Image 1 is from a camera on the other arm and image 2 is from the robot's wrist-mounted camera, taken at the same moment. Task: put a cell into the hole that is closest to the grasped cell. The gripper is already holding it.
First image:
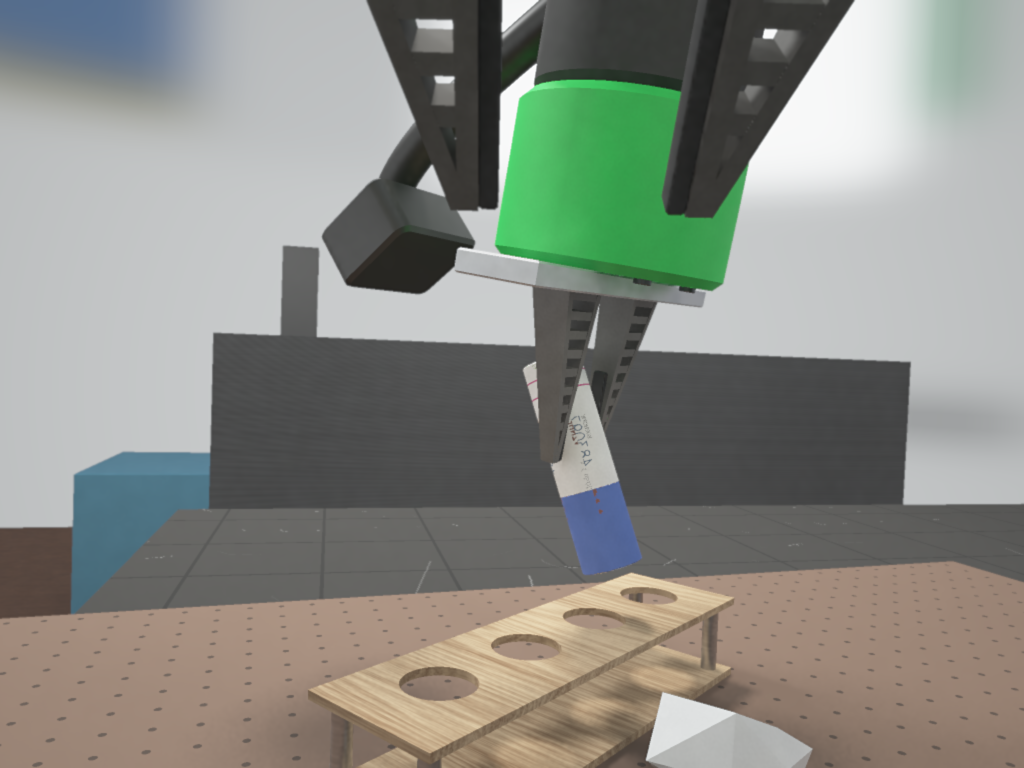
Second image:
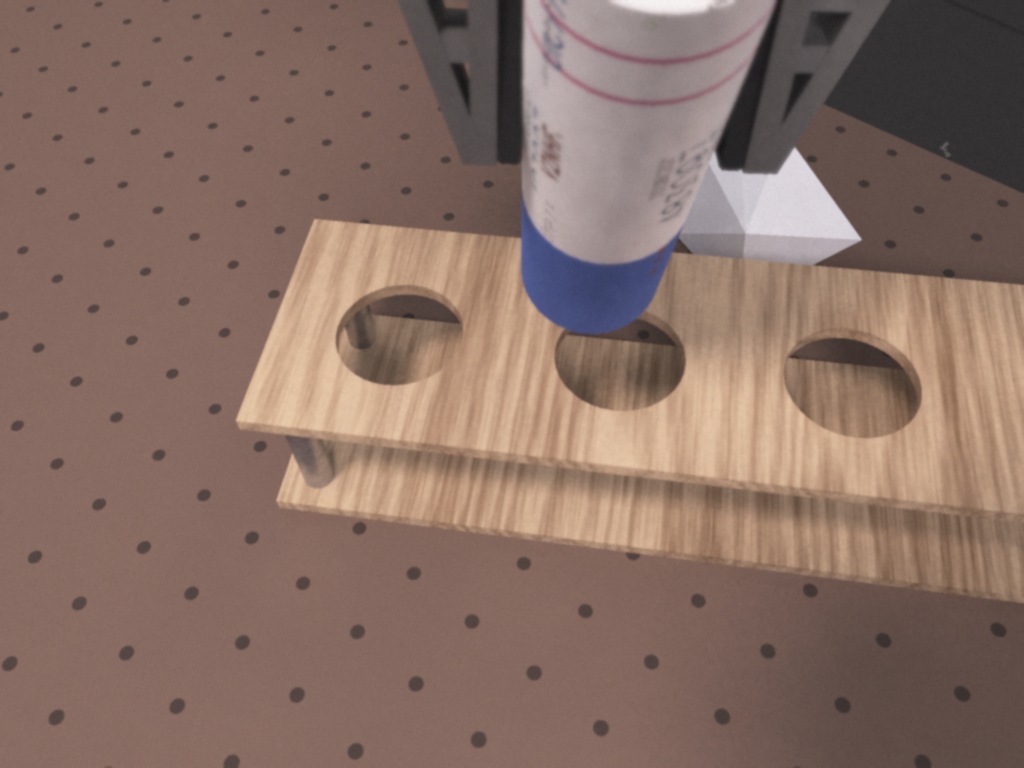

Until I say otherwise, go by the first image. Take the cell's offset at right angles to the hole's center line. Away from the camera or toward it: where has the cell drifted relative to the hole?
Away from it
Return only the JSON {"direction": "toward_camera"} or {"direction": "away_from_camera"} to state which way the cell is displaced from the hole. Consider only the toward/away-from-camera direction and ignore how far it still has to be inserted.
{"direction": "away_from_camera"}
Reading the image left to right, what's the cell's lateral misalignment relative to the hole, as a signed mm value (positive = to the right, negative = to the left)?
+4.8 mm
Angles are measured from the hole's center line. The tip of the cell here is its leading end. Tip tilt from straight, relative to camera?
7° toward the camera.
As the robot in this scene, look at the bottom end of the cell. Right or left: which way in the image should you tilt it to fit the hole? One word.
left
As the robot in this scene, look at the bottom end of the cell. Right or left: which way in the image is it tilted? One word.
right
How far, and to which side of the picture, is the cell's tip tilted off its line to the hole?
19° to the right
